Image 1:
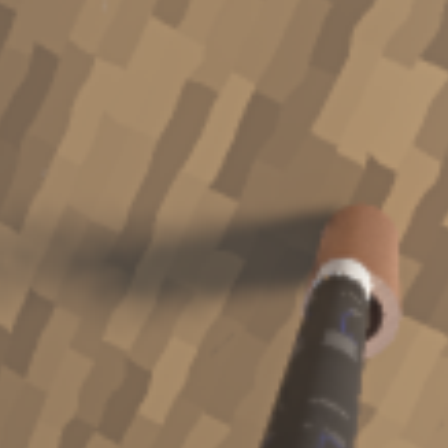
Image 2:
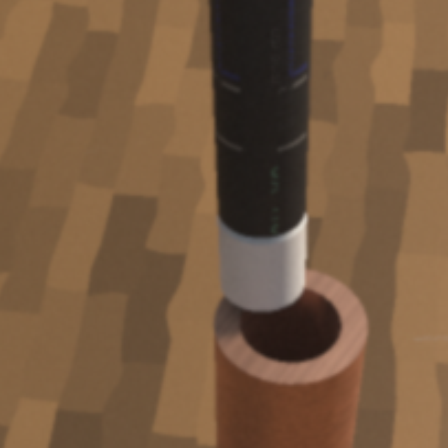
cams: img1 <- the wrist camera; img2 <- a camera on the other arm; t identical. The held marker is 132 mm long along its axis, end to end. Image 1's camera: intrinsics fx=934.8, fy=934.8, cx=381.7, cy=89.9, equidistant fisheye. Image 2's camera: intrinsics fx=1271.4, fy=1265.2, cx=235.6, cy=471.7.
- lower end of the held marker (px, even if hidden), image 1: (343, 284)
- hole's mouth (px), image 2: (290, 323)
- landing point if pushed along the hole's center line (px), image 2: (262, 289)
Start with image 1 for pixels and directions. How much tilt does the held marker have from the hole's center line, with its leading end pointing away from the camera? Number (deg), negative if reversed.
4.1
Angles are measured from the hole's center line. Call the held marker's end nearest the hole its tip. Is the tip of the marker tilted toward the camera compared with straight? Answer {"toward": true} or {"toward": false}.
{"toward": false}
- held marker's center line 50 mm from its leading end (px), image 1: (325, 368)
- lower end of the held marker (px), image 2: (262, 287)
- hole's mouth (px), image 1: (350, 315)
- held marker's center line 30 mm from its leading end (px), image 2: (261, 93)
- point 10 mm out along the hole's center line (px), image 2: (293, 270)
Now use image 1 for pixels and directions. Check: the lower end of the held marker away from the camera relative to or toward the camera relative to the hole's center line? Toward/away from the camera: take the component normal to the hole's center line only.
toward
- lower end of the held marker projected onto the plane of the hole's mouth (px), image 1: (343, 283)
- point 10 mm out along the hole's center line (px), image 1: (348, 333)
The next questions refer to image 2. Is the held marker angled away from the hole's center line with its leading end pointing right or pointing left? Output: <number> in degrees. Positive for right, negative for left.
1.5
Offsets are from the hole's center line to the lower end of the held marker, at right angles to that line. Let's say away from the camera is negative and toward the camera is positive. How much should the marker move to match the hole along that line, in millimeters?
+6 mm
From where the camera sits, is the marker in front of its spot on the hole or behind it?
behind
